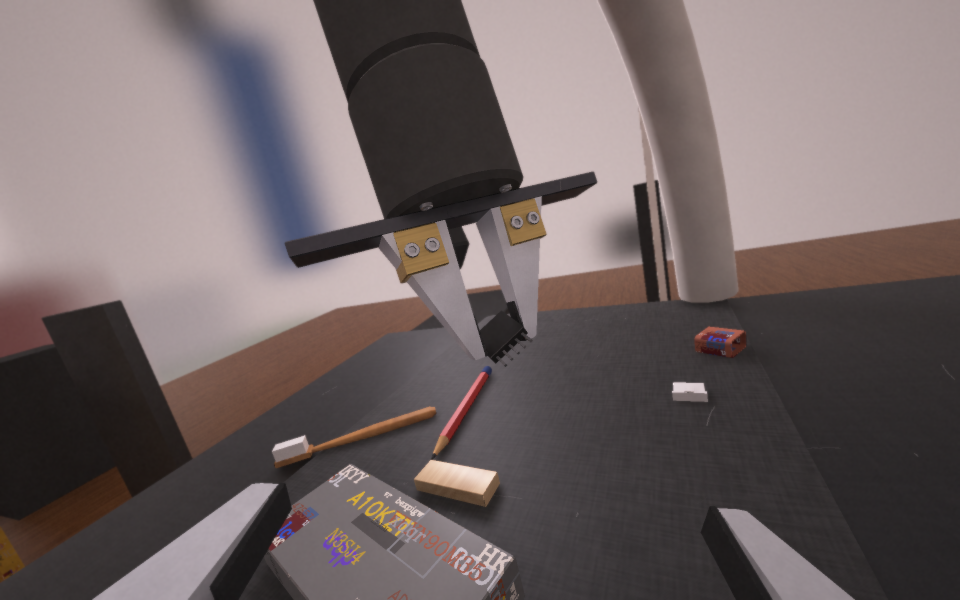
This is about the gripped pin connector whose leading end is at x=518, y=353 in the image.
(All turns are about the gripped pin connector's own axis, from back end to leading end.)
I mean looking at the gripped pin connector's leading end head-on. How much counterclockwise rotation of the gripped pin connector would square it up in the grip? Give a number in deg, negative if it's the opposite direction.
-26.8
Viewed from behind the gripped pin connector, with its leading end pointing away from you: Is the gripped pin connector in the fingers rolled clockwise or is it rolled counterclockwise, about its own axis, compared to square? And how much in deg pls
26.8° clockwise
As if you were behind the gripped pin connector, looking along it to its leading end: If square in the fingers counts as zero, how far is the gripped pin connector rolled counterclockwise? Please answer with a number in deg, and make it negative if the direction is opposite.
-26.8
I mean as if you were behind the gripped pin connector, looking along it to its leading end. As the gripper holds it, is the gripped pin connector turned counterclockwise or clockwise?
Clockwise
